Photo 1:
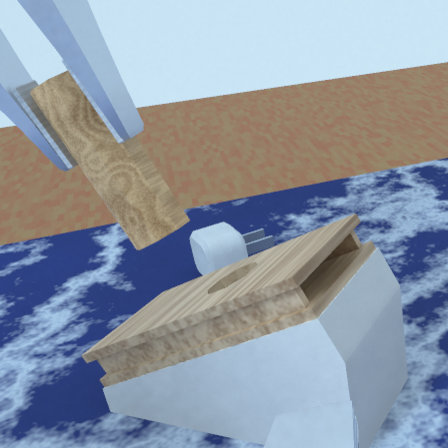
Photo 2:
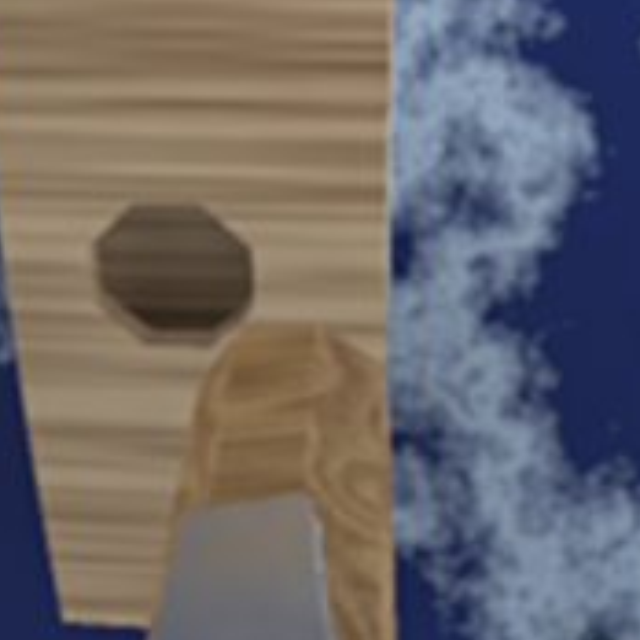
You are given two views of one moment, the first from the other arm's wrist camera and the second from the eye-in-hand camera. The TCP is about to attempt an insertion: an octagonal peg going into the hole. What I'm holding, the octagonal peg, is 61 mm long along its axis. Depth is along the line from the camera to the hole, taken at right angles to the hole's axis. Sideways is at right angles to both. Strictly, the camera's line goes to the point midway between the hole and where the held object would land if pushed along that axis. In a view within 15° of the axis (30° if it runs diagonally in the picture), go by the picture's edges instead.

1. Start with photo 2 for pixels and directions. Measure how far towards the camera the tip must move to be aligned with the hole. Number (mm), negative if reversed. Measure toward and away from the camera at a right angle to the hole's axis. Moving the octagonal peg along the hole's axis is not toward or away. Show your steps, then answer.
Photo 2: tip at (294, 402), hole at (172, 277)
Photo 1: tip at (163, 235), hole at (232, 277)
Let g be the gap along the axis, d the offset away from photo 2's camera, and s the offset to the right in photo 2
s ≈ 17.2 mm
In photo 2 it looks 9.7 mm out along the axis: 0.52 g + 0.85 d - 0.08 s = 9.7
In photo 1 it looks 25.8 mm out along the axis: 0.98 g + 0.15 d - 0.1 s = 25.8
Solving: g = 28.8 mm, d = -4.6 mm
Answer: -4.6

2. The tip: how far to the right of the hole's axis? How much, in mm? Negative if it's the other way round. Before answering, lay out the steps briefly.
Tip at (294, 402), hole at (172, 277)
Gap along the axis ≈ 28.5 mm
Pushed straight in, it lands at (306, 275)
Its miss has a component of 131.9 px to the right
Scale that way ≈ 7.67 px/mm
Offset = 131.9 / 7.67 = 17.2 mm
Answer: 17.2

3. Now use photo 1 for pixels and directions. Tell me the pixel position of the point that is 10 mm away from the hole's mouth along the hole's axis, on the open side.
(218, 256)

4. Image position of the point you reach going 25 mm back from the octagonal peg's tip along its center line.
(123, 174)

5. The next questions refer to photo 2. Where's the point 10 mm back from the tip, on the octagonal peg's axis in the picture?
(289, 458)

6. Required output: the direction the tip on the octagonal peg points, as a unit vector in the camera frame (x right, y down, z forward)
[-0.03, -0.35, 0.94]

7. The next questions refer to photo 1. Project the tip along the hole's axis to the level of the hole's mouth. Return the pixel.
(206, 300)

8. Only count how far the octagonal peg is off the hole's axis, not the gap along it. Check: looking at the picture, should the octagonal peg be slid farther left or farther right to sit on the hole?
Farther right

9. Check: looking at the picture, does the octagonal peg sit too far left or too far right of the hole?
Too far left
